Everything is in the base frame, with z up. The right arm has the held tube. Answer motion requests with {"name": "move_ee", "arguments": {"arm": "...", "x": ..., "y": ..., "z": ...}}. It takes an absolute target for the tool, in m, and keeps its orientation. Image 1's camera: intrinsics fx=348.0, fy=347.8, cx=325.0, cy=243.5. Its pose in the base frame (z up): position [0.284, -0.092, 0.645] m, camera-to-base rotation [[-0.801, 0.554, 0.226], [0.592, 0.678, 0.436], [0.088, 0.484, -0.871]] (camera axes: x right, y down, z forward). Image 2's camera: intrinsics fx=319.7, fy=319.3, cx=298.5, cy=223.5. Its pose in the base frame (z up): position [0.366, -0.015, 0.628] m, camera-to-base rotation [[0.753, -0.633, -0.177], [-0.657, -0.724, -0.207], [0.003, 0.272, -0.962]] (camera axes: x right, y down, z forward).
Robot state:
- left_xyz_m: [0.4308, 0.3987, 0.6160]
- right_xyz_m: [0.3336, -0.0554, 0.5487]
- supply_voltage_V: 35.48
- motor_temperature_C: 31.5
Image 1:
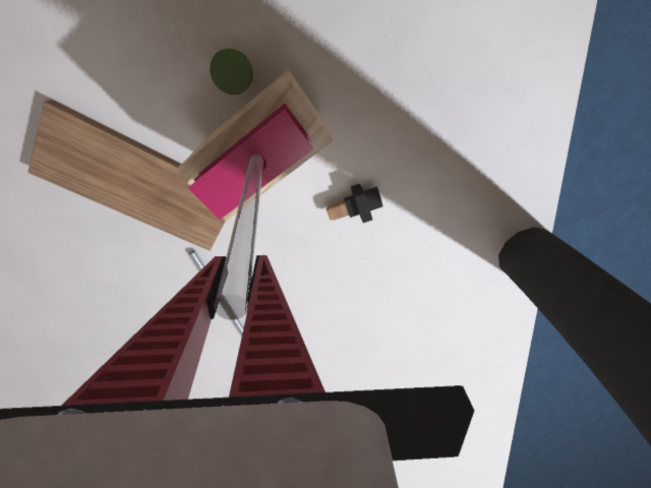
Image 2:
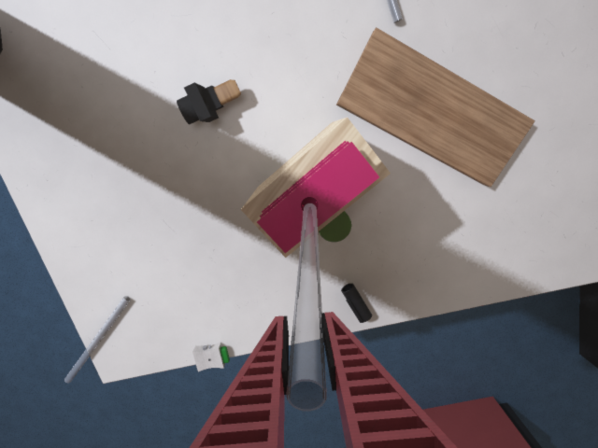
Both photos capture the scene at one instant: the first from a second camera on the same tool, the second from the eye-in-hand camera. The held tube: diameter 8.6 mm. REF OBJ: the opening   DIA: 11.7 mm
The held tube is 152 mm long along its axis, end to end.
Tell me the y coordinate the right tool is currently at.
-0.0554
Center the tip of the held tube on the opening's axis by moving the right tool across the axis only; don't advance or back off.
{"name": "move_ee", "arguments": {"arm": "right", "x": 0.3349, "y": -0.0535, "z": 0.5487}}
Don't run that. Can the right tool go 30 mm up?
{"name": "move_ee", "arguments": {"arm": "right", "x": 0.3336, "y": -0.0554, "z": 0.5787}}
